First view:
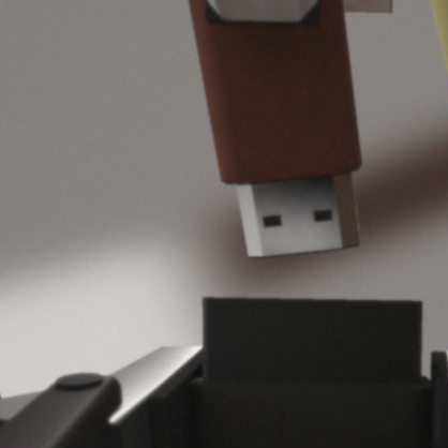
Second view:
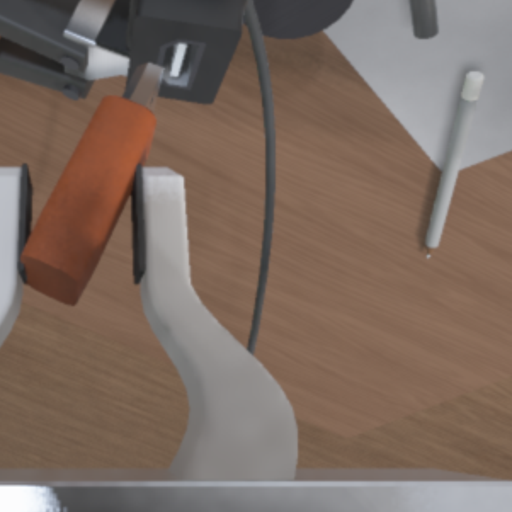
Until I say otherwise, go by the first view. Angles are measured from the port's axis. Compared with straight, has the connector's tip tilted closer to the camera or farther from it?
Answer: Farther from the camera.
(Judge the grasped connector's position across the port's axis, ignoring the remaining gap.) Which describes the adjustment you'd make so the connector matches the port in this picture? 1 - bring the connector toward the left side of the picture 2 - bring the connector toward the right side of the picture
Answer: 2
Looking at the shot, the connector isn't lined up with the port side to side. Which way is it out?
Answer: Left
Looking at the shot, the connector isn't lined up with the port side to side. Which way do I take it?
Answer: Right
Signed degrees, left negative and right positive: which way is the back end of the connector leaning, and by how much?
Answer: -9°
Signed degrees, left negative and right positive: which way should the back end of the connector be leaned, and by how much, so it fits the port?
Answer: +9°
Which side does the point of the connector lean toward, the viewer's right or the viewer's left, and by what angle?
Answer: The viewer's right, 9°
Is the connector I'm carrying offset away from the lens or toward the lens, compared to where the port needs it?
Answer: It's offset toward the lens.
